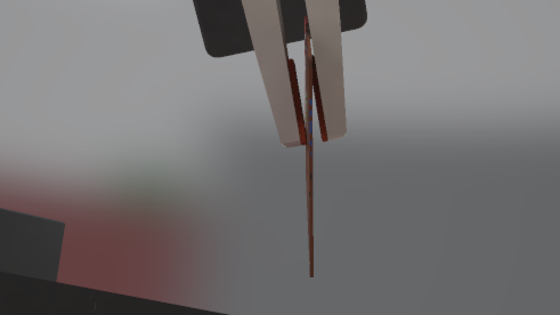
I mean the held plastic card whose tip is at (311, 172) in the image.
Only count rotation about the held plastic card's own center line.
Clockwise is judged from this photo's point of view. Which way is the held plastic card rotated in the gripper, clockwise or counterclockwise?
clockwise
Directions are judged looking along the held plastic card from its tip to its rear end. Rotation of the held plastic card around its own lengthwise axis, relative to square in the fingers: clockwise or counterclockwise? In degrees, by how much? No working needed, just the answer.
clockwise, 9.1°
